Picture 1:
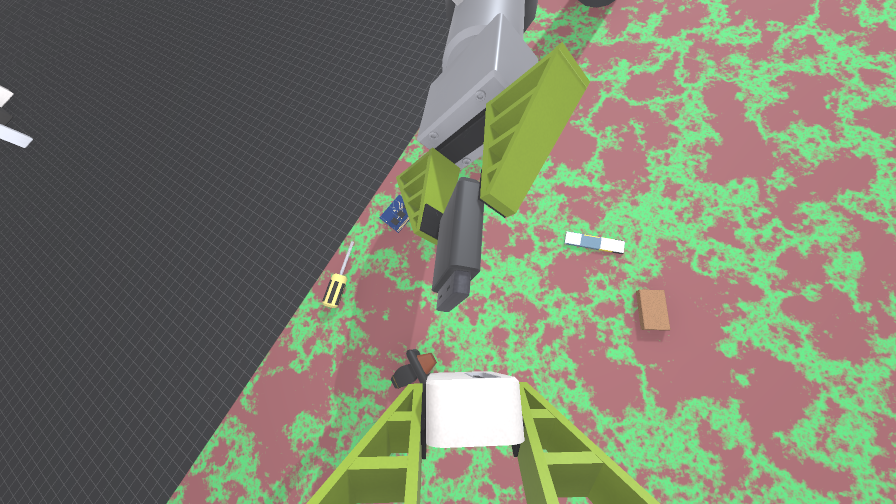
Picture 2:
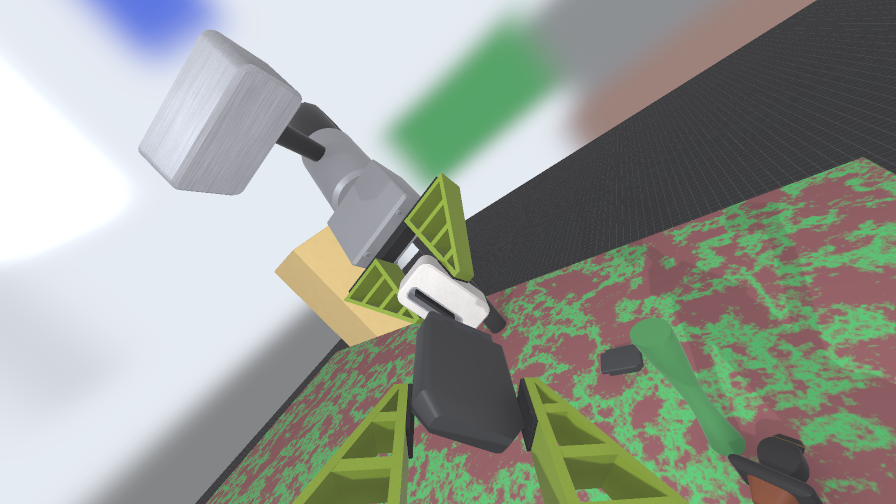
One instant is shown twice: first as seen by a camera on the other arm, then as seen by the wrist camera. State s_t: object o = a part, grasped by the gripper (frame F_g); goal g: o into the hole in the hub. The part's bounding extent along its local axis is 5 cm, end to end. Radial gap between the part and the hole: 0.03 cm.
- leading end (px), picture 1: [450, 303]
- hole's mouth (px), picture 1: [480, 374]
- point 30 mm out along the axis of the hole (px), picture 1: [475, 288]
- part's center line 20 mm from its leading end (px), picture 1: [455, 256]
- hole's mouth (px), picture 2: [435, 308]
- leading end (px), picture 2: [459, 327]
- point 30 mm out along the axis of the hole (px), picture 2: [436, 340]
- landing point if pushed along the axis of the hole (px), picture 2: [454, 302]
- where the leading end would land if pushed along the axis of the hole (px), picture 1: [452, 374]

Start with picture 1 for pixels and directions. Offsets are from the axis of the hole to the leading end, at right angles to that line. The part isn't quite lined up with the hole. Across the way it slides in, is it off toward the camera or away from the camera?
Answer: away

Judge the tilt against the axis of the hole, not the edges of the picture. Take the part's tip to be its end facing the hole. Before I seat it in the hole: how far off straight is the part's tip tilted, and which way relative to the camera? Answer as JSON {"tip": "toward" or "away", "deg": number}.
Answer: {"tip": "toward", "deg": 4.6}

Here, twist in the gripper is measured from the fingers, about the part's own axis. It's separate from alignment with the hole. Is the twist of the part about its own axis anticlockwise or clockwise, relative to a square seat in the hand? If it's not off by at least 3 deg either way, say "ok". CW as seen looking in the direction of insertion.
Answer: clockwise

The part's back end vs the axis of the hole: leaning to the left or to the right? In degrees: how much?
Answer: 6.8 deg right

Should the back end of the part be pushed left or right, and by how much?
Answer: Left, 6.8°

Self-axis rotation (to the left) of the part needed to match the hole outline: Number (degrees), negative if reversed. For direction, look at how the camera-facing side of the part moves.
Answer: +10.4

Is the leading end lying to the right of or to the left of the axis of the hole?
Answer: left

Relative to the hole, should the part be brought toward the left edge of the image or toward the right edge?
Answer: It should be brought toward the right edge.
